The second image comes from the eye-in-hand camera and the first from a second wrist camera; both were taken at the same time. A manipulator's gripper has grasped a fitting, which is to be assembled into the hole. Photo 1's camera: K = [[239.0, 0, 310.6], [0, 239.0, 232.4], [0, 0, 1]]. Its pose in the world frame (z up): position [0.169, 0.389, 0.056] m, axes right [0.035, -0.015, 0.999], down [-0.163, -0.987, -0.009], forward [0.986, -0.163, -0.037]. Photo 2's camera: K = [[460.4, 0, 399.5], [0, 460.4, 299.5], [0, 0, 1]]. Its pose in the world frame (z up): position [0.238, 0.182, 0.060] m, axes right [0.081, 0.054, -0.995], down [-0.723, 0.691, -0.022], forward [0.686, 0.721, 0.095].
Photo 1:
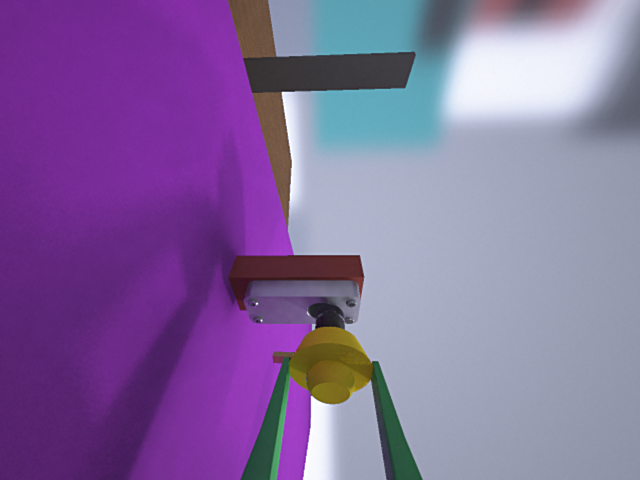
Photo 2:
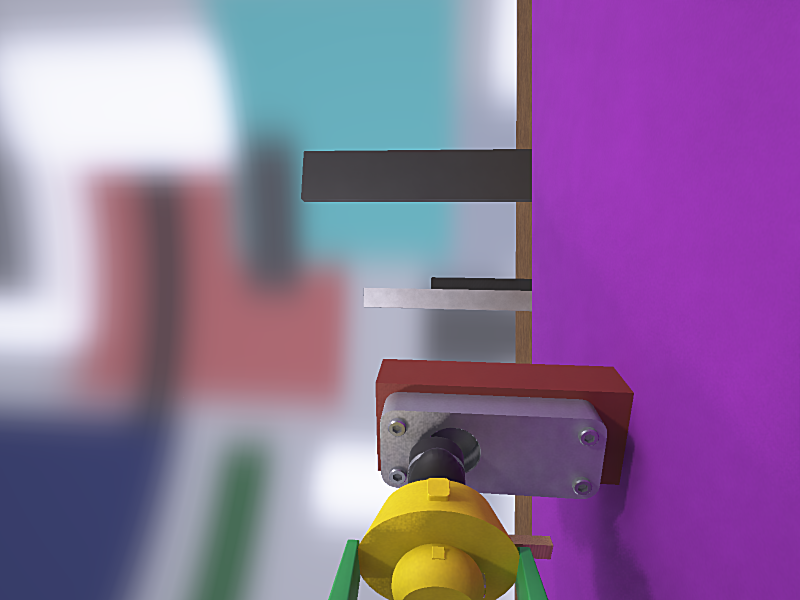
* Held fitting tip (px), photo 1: (329, 314)
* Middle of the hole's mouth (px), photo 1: (321, 311)
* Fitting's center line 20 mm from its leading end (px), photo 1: (330, 343)
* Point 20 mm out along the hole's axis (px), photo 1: (321, 344)
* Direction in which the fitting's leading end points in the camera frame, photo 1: [0.06, -0.47, 0.88]
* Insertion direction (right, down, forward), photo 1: [0.02, -0.62, 0.78]
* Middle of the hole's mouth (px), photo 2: (452, 452)
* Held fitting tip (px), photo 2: (436, 455)
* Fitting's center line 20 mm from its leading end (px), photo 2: (436, 512)
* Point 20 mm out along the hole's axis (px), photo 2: (453, 497)
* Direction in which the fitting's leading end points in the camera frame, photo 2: [0.06, -0.47, 0.88]
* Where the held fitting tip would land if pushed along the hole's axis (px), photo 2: (436, 451)
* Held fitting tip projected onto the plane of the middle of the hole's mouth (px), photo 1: (329, 311)
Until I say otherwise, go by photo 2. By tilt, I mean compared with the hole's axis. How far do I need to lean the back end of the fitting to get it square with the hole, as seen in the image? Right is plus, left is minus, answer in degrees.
-2°
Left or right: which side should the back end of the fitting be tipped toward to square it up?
Left
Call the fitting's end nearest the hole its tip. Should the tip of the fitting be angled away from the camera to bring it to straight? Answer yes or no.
yes
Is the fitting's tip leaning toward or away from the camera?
It's leaning toward the camera.
